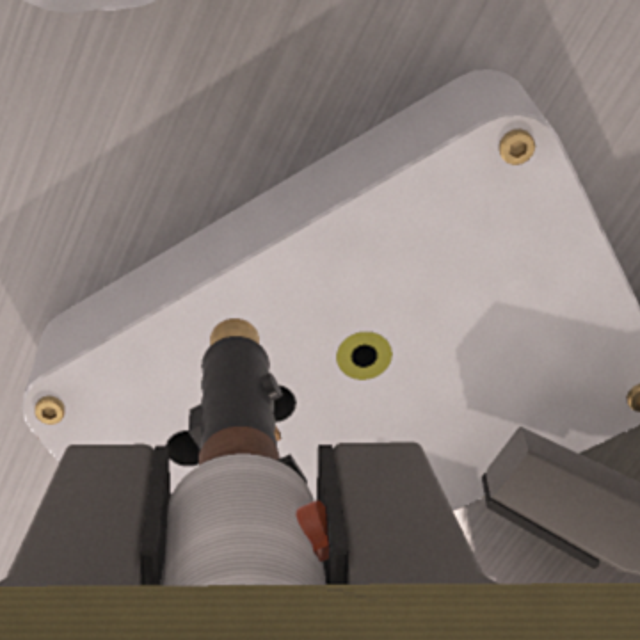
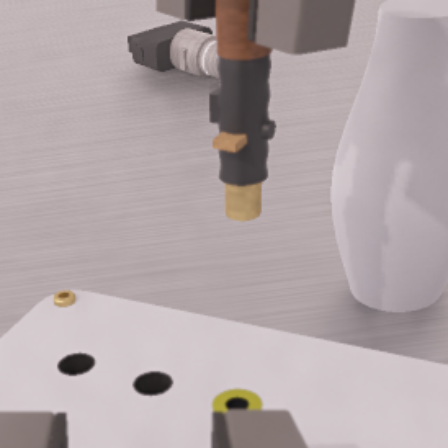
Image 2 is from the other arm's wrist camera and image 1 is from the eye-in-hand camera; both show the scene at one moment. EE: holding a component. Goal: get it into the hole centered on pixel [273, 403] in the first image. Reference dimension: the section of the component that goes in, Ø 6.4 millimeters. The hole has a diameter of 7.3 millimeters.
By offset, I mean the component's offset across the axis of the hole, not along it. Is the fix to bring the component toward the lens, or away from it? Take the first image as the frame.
Away from the lens, 24.8 mm.
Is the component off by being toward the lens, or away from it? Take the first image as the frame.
Toward the lens, 24.8 mm.
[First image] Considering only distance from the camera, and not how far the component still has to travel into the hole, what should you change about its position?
Move it farther from the camera
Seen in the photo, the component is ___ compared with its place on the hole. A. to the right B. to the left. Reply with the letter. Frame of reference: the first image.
B
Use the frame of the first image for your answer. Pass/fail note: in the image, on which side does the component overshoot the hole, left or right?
Left
